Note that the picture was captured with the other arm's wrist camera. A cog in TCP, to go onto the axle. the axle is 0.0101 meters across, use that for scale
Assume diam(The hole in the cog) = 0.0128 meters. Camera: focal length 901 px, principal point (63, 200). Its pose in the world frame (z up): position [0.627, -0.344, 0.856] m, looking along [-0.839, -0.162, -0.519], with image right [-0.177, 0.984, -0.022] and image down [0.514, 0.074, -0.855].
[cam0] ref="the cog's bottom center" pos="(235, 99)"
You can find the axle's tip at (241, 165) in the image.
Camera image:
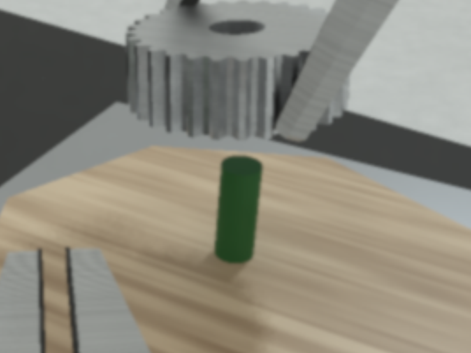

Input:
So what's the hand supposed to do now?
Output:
Tilt the cog's tail end 4° right and 5° closer to the camera, pivoting on its bottom. Move the cog 0.28 cm right and 0.30 cm closer to the camera. Then guide it straight on.
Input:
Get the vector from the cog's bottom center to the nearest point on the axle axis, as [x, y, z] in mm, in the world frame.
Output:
[3.1, 2.7, 0.0]
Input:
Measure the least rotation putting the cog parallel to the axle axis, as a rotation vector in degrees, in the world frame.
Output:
[-3, 5, 0]
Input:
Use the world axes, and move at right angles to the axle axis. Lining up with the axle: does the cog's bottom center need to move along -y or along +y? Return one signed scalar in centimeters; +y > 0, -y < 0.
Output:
0.27
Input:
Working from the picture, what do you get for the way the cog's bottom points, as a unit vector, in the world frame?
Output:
[0.09, 0.06, -0.99]
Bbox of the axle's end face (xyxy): [221, 155, 262, 175]
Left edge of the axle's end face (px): (221, 163)
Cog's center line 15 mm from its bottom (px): (236, 38)
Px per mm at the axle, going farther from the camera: 2.0
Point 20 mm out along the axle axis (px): (248, 90)
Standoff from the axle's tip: 1.59 cm
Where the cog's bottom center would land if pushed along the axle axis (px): (230, 158)
